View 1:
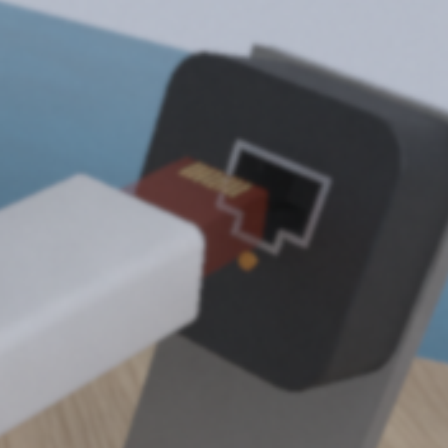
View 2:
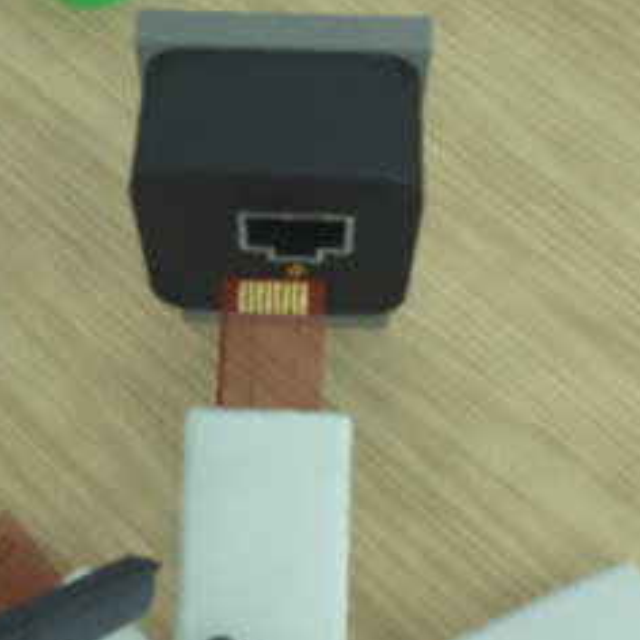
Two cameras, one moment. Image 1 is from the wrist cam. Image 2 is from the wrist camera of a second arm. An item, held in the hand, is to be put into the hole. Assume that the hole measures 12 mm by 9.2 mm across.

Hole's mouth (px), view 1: (271, 193)
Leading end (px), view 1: (224, 199)
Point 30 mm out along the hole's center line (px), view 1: (111, 196)
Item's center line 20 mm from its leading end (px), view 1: (105, 262)
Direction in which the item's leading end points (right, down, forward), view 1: [0.69, -0.43, 0.58]
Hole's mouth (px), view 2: (295, 233)
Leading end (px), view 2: (275, 283)
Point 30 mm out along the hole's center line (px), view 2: (285, 478)
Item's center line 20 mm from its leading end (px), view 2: (268, 457)
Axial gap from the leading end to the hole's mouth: 6 mm
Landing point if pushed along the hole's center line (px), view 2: (277, 239)
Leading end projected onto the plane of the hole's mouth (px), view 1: (252, 198)

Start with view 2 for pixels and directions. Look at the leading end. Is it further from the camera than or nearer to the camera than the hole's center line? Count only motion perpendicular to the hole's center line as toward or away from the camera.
Further

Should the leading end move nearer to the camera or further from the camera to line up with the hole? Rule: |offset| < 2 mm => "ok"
ok

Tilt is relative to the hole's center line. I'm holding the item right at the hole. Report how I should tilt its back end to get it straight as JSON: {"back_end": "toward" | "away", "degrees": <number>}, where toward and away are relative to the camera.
{"back_end": "toward", "degrees": 19}

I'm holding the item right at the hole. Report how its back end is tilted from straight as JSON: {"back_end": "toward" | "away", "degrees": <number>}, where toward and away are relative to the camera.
{"back_end": "away", "degrees": 19}

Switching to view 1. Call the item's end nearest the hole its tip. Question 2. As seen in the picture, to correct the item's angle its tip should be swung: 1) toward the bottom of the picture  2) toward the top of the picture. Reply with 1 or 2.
1

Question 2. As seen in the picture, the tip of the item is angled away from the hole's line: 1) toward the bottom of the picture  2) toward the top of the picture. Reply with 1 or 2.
2
